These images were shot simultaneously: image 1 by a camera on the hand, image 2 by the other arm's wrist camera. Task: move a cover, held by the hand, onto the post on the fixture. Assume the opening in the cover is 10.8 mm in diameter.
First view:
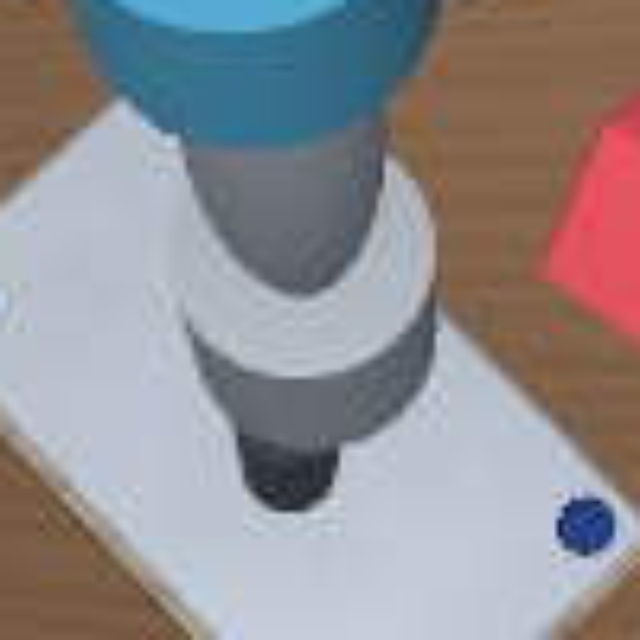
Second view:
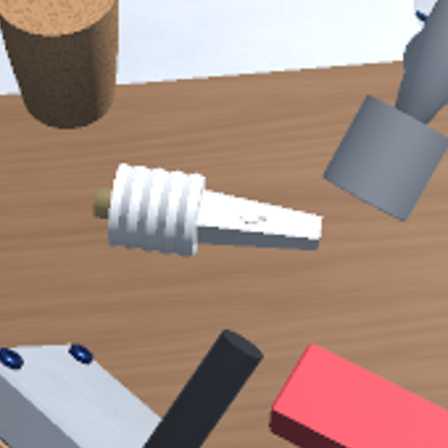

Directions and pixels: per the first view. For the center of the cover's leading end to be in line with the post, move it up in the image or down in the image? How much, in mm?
up, 1.3 mm

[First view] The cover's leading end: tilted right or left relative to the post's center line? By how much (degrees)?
right, 3°

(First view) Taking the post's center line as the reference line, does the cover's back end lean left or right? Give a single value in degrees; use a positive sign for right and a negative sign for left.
-3

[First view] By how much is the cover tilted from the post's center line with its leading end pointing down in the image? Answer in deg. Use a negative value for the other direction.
7

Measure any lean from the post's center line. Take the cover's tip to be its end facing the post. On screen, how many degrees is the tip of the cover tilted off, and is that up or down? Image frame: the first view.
7°, down
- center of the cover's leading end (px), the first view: (314, 334)
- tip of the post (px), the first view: (284, 409)
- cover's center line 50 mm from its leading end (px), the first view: (270, 58)
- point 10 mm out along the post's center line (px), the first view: (282, 388)
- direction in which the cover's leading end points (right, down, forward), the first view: [0.07, 0.28, 0.96]
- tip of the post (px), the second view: (243, 343)
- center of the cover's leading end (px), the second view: (363, 199)
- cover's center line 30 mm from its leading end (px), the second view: (439, 63)
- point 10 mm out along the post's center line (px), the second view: (270, 304)
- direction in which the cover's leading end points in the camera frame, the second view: [-0.47, 0.87, 0.15]
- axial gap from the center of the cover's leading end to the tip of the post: 38.1 mm
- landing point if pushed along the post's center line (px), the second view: (256, 352)
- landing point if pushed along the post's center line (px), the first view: (317, 422)

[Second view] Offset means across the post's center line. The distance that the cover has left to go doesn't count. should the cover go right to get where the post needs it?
no

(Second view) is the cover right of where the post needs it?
yes
